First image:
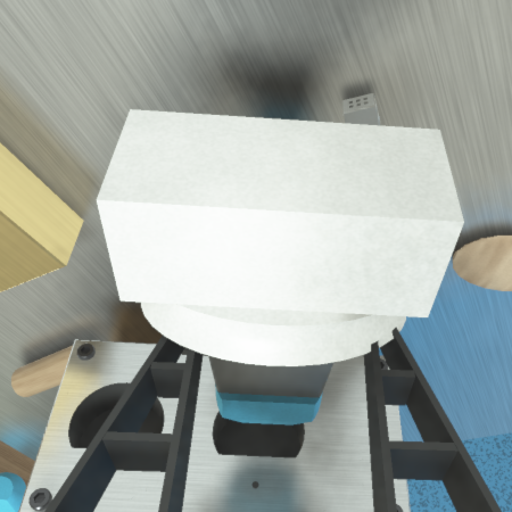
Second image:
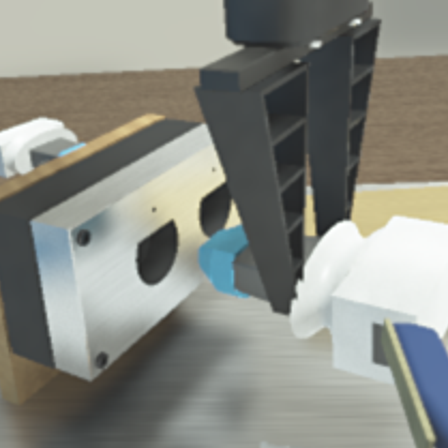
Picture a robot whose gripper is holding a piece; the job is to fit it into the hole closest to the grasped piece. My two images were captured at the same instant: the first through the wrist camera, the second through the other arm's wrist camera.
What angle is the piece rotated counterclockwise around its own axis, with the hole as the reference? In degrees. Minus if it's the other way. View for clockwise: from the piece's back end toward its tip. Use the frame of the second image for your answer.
0
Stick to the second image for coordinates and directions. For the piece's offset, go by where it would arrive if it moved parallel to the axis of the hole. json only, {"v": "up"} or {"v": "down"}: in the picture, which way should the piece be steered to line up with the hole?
{"v": "down"}
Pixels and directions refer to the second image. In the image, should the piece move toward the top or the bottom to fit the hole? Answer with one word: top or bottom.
bottom
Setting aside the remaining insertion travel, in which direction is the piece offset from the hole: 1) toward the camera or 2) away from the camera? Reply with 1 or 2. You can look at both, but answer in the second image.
1
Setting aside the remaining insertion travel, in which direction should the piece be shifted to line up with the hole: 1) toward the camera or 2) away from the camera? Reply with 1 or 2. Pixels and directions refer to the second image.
2
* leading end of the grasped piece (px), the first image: x=267, y=408
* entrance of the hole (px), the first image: x=258, y=430
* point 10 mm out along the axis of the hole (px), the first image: x=259, y=414
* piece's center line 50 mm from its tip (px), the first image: x=275, y=294
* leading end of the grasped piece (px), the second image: x=209, y=250
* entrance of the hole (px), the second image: x=158, y=249
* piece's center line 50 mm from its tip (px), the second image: x=335, y=278
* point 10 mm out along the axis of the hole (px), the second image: x=178, y=254
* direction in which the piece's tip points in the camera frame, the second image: [-0.85, -0.11, 0.51]
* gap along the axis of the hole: 26.2 mm
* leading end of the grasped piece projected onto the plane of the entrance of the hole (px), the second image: x=153, y=237
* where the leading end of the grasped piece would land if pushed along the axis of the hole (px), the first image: x=265, y=449
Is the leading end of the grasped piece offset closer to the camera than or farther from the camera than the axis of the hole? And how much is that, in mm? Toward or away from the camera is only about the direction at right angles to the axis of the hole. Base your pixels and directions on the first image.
closer, 6.4 mm
